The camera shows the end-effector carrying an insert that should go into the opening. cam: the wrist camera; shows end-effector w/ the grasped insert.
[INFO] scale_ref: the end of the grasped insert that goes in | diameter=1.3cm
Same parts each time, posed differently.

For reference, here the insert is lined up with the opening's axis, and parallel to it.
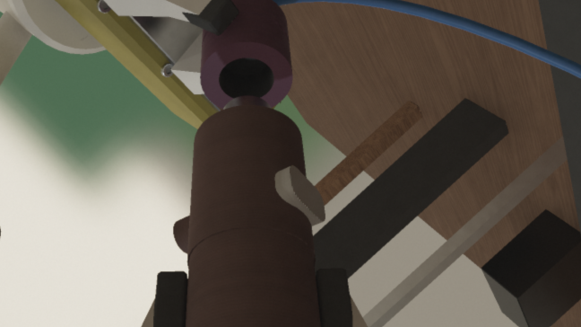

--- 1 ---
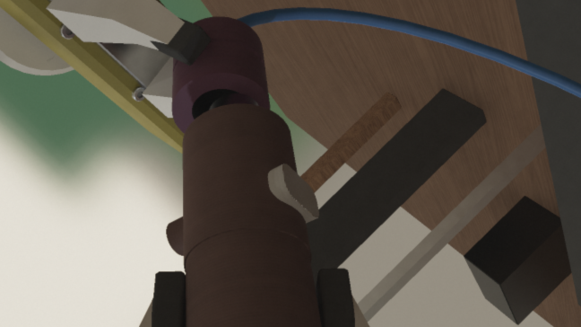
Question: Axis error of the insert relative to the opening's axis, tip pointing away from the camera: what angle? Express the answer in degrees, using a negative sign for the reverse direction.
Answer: -1
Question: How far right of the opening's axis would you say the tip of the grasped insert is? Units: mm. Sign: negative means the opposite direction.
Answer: 3
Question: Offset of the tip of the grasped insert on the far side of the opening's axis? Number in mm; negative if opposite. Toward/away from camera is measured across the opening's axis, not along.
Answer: 0
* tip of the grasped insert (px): (234, 111)

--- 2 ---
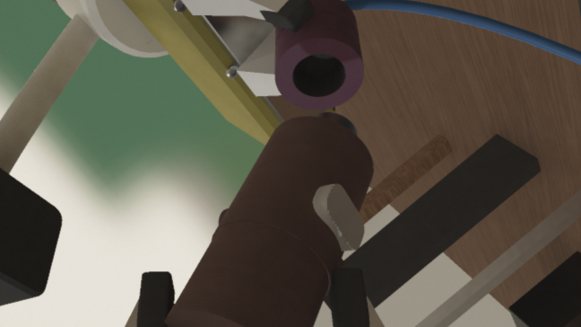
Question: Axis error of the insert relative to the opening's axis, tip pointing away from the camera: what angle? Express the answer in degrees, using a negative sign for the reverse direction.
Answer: 4
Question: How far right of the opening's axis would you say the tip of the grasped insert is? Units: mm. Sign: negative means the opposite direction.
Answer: 3
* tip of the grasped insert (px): (333, 132)

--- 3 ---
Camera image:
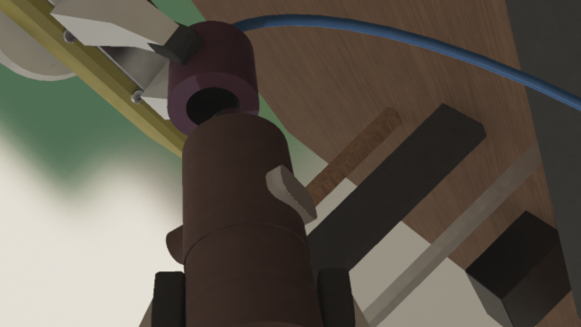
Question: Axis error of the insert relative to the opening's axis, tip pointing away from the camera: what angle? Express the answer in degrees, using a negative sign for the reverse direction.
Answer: 4
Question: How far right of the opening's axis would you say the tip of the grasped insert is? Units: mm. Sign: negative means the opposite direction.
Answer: 5
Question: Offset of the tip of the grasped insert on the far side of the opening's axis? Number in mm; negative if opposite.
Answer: -1
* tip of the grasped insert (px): (232, 126)

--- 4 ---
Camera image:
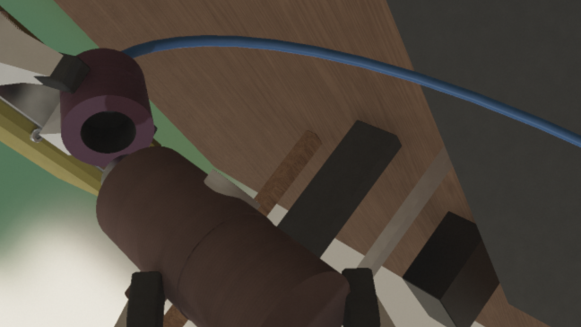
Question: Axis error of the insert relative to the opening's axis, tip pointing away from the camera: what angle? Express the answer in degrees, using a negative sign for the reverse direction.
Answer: 11
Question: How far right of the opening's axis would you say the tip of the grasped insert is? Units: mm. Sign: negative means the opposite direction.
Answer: 2
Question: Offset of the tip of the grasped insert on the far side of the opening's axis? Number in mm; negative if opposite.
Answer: 1
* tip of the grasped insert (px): (123, 176)

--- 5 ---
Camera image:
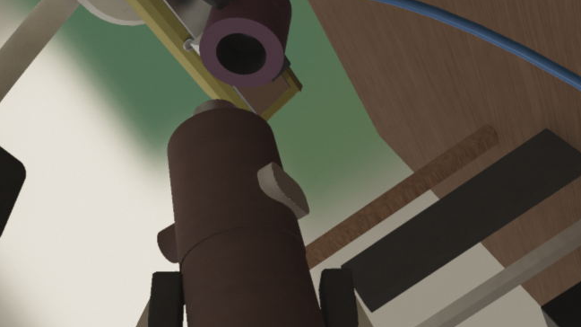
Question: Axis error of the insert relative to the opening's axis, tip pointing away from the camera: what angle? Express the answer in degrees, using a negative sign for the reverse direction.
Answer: 5
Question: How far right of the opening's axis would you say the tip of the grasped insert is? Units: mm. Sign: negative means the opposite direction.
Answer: -2
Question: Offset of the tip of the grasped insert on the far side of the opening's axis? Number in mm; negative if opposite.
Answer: -2
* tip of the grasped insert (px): (215, 117)

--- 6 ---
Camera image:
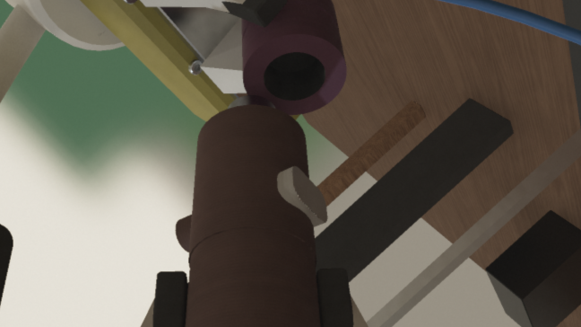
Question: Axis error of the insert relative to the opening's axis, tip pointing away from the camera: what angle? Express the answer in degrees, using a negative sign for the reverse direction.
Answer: 0
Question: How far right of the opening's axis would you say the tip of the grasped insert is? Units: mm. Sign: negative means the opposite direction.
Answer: -11
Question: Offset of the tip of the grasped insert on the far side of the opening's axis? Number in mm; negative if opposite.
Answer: 10
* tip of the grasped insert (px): (251, 113)

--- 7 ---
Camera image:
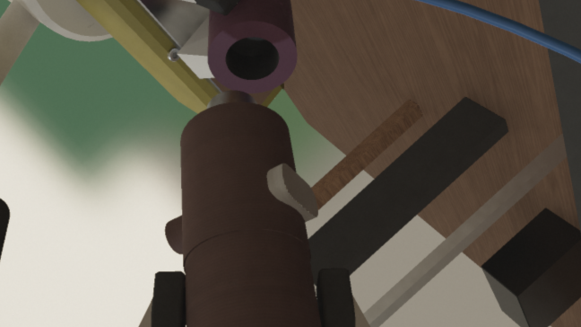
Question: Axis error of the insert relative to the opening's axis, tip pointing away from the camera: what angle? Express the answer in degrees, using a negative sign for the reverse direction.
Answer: -3
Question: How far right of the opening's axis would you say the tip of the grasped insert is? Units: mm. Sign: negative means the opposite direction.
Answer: -6
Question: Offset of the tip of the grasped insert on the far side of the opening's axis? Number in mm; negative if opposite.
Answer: -2
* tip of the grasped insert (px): (232, 108)
